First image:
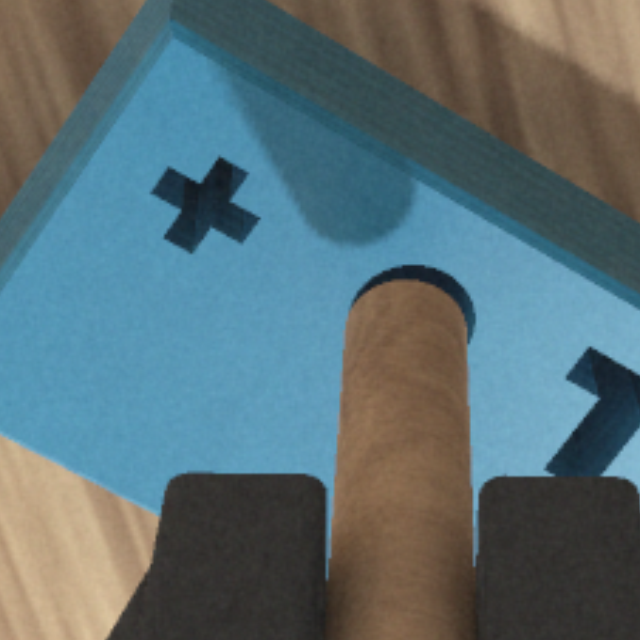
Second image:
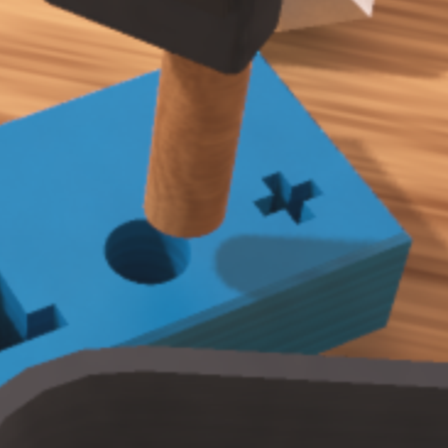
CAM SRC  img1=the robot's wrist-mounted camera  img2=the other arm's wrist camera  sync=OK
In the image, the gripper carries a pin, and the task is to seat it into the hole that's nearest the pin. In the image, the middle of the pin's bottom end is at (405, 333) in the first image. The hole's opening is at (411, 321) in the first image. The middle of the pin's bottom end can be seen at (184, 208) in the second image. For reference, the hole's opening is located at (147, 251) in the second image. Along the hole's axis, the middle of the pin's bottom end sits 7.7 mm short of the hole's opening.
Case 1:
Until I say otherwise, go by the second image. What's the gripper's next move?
Swing the pin's back end 3.0 degrees toward the viewer, pivoting on its tip. Shift the pin 3.3 mm to the left. Then guide it straight in.
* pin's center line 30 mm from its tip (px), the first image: (401, 589)
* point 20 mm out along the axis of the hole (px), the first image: (425, 467)
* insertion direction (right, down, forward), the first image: [-0.08, -0.38, 0.92]
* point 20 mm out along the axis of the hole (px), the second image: (164, 115)
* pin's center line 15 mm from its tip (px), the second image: (201, 96)
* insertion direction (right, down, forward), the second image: [-0.01, 0.53, 0.85]
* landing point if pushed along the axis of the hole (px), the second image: (177, 258)
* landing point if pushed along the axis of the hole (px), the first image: (401, 282)
